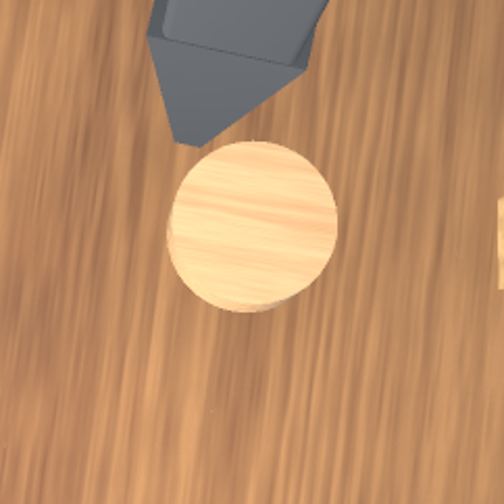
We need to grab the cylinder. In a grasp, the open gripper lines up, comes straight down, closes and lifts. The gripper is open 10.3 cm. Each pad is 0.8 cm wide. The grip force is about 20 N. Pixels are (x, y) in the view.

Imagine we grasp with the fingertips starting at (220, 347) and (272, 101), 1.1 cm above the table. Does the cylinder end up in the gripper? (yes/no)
yes
